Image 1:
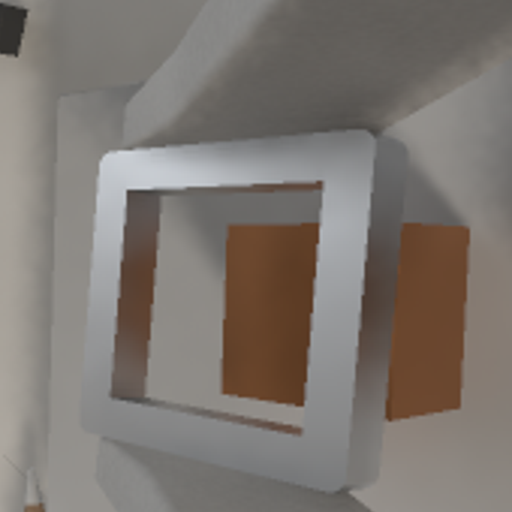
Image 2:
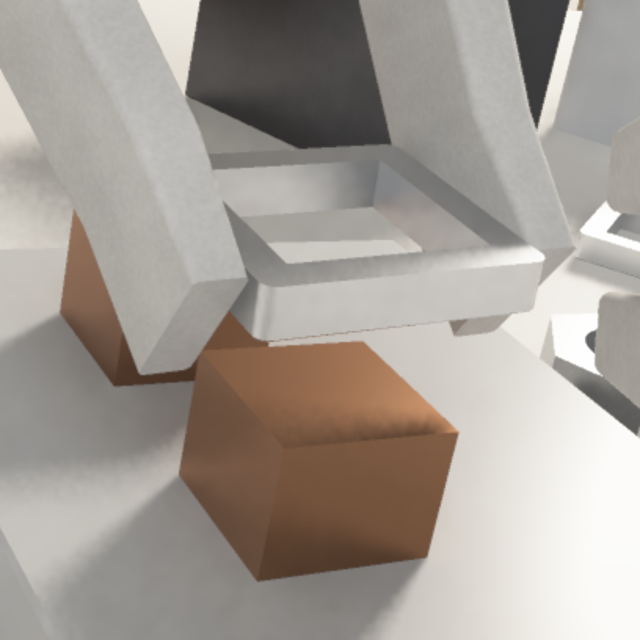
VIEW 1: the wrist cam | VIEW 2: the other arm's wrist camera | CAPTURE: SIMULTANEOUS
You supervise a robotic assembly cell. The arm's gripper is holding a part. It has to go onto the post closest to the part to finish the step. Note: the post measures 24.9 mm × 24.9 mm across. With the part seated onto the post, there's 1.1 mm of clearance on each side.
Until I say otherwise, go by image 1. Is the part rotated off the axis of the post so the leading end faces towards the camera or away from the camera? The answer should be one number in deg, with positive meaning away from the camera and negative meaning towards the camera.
0
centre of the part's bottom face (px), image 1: (241, 303)
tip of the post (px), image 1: (303, 315)
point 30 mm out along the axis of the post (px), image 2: (373, 171)
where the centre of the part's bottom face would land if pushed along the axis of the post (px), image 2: (304, 382)
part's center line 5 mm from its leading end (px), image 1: (215, 301)
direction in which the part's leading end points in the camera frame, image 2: [-0.12, 0.90, 0.42]

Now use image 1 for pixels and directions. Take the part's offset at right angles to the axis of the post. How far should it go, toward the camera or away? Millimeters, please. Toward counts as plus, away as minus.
-2.6 mm

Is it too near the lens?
Yes
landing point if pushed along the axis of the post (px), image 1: (320, 301)
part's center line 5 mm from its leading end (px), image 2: (335, 221)
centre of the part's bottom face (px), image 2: (330, 257)
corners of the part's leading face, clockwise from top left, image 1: (135, 159), (411, 137), (379, 491), (112, 428)
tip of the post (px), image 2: (326, 390)
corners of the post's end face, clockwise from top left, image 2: (200, 350), (363, 340), (459, 431), (284, 448)
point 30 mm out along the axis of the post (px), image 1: (158, 322)

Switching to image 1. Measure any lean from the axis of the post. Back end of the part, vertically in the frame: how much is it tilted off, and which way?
4°, up

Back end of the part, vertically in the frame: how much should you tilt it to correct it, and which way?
4°, down

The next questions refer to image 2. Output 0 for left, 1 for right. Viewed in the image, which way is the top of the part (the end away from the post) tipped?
0
